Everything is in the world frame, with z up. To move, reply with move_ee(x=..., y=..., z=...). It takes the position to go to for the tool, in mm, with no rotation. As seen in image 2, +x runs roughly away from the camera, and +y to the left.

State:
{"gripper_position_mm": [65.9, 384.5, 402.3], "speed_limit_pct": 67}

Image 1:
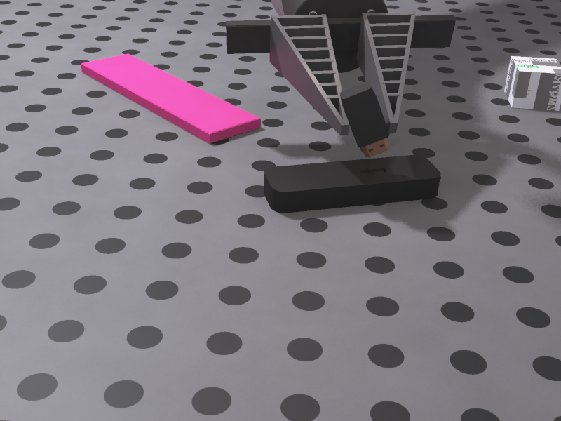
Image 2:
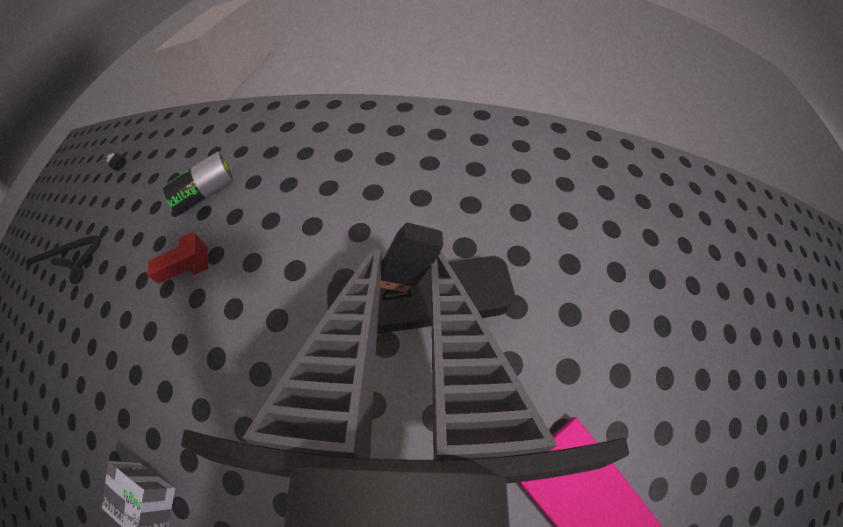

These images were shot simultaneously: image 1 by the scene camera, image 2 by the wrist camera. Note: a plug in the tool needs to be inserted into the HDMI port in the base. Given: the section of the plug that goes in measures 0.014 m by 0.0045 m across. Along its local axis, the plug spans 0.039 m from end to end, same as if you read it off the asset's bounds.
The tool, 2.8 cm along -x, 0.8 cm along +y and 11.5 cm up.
move_ee(x=37.9, y=392.5, z=517.3)
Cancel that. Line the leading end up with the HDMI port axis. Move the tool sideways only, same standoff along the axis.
move_ee(x=66.3, y=383.3, z=402.3)
